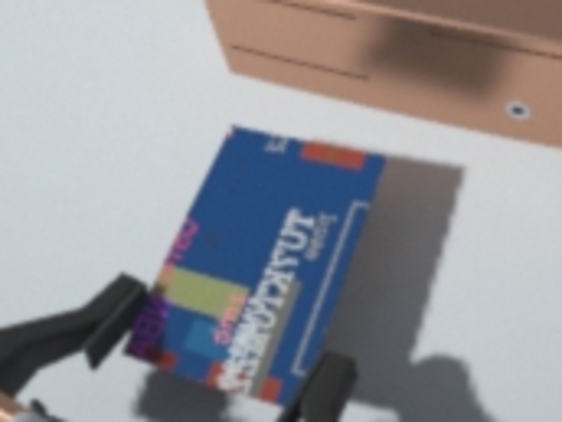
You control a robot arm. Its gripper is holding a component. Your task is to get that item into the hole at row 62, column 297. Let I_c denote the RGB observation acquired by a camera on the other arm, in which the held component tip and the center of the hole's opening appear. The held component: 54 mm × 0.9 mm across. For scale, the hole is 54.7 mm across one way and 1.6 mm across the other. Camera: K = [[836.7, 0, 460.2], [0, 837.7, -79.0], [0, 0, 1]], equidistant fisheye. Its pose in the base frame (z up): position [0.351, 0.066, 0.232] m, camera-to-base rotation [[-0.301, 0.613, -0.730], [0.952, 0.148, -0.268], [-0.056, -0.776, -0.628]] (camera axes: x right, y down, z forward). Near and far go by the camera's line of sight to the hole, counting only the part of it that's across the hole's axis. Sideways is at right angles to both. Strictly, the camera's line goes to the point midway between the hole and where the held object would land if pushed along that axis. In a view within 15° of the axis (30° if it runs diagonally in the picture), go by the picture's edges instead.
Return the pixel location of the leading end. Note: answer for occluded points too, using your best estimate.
(306,140)
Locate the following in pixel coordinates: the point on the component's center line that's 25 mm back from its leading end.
(279,204)
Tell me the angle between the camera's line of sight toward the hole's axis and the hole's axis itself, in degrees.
56.9
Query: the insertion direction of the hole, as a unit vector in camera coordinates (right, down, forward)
[0.30, -0.61, 0.73]
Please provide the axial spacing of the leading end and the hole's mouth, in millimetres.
30.2
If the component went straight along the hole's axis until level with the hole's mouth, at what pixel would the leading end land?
(342,72)
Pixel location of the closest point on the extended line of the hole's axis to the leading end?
(258,128)
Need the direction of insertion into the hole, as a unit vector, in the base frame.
[-1.00, 0.00, 0.00]
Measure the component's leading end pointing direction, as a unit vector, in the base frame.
[-1.00, -0.08, 0.00]
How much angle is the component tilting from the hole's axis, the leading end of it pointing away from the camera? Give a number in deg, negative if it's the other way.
+2.1
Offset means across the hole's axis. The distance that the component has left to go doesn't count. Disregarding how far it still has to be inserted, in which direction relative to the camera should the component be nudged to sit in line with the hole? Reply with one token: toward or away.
away
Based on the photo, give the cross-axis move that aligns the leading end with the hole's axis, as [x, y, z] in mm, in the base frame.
[0.0, -17.7, -0.4]
